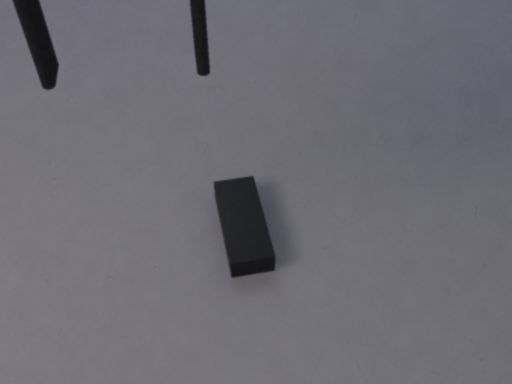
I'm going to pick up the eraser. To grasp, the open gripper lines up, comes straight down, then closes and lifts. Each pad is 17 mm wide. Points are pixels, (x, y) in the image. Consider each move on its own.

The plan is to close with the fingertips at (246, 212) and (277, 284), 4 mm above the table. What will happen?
A finger hits the eraser on the way in.

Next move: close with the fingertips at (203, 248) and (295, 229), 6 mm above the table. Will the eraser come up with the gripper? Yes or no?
Yes

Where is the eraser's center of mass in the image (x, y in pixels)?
(243, 224)

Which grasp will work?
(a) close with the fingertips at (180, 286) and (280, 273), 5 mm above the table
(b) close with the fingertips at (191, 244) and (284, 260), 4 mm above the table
(b)

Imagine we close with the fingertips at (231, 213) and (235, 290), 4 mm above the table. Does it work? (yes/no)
no

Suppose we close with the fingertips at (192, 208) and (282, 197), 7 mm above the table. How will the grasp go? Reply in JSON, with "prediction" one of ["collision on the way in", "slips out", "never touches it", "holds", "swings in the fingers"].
{"prediction": "holds"}

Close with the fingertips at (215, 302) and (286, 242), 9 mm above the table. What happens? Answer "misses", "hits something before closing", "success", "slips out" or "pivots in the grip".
slips out

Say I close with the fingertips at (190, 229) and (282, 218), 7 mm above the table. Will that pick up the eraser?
Yes

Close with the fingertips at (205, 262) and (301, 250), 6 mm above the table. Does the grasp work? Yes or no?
Yes

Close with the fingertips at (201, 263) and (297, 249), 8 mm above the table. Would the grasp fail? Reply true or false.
false
